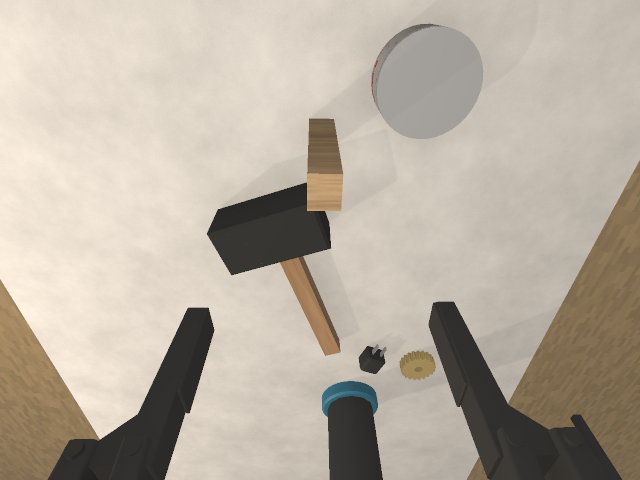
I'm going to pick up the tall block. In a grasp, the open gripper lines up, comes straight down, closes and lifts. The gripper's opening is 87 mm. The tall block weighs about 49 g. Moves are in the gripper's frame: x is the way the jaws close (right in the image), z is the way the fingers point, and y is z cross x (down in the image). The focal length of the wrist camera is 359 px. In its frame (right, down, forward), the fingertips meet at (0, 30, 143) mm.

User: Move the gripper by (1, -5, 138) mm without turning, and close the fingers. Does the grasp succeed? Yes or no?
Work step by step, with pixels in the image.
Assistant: Open fingertips: (258, 169) and (380, 166)
Their height above the table: 104 mm
Way in: clear.
The fingers overlap it by 24 mm from their tips.
Width at the pads: 23 mm
Once gripped, the pads press on it head-on.
Weight: about 49 g
Center of mass: (322, 157), 10 mm horizontally from the middle of where it's gripped
The pads can hold that.
Answer: Yes

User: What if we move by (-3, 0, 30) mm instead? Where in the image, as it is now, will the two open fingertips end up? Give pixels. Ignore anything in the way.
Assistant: (221, 271) and (407, 266)

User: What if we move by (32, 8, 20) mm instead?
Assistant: (295, 296) and (485, 291)

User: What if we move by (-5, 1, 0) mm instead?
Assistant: (200, 320) and (418, 315)

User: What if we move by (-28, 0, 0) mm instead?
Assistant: (140, 320) and (359, 315)

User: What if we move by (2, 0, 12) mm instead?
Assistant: (222, 297) and (427, 293)

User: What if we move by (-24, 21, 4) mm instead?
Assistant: (167, 348) and (365, 343)

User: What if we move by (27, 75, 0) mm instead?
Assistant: (290, 420) and (459, 415)

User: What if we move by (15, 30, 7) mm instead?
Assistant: (259, 353) and (448, 348)
